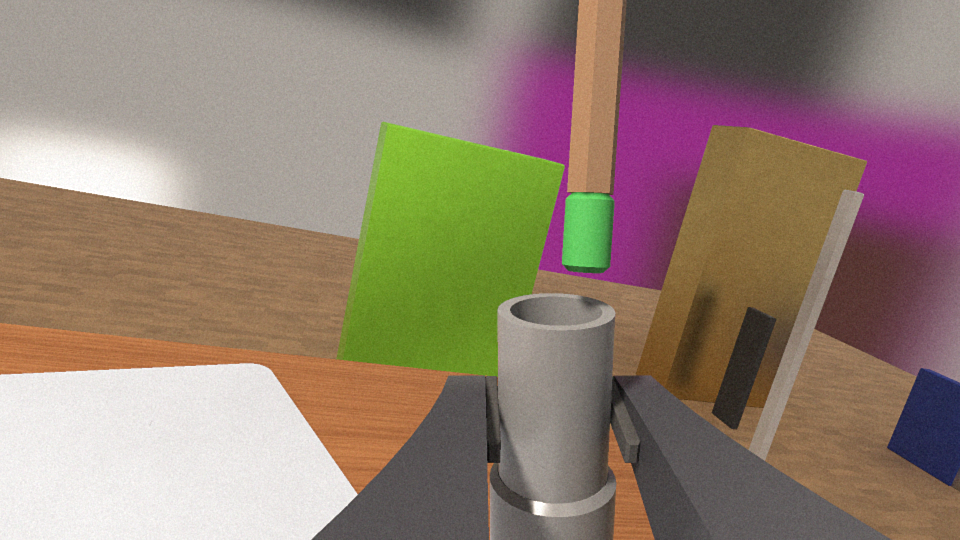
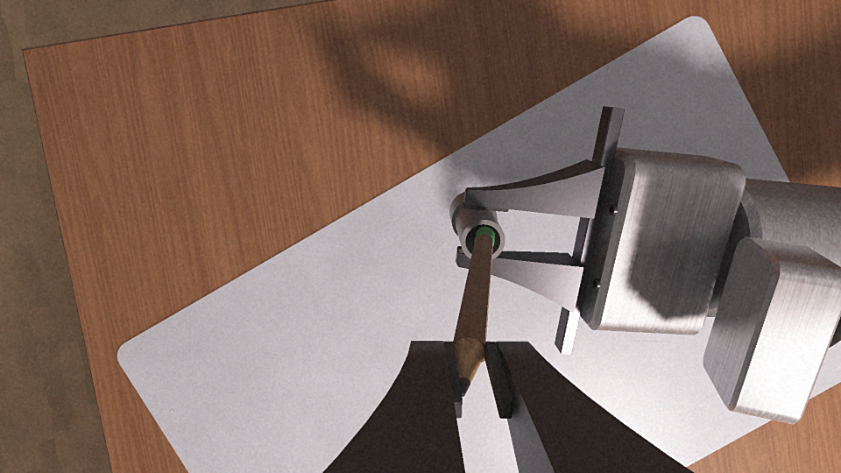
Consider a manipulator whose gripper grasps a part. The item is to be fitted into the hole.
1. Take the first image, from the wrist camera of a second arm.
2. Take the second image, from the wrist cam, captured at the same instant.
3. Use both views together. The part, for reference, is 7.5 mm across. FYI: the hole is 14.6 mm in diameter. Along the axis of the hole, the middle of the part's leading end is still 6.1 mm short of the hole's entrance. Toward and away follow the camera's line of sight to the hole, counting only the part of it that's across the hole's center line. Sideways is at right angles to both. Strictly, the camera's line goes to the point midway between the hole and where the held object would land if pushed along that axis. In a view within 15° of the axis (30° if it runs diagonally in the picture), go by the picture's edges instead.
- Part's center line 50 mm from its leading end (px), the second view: (480, 272)
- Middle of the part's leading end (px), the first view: (585, 271)
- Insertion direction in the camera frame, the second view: [-0.02, -0.31, 0.95]
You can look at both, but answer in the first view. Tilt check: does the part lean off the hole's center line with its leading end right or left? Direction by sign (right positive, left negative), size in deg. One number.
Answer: -2
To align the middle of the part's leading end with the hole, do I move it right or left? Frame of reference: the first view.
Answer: Left
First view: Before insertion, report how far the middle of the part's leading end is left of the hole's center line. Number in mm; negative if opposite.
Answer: -4.4
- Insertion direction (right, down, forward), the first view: [0.01, 0.97, 0.25]
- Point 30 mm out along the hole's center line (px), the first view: (560, 114)
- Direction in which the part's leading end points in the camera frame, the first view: [-0.05, 1.00, 0.08]
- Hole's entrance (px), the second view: (482, 241)
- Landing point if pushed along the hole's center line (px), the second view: (483, 230)
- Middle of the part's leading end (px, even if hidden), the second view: (485, 235)
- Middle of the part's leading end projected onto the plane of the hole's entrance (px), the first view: (584, 308)
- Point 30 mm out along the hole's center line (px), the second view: (493, 267)
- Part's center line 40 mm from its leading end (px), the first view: (602, 9)
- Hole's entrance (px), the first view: (555, 310)
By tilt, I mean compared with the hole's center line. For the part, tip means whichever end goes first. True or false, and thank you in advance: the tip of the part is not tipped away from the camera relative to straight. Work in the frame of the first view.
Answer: True
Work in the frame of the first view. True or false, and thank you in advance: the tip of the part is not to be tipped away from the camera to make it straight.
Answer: False
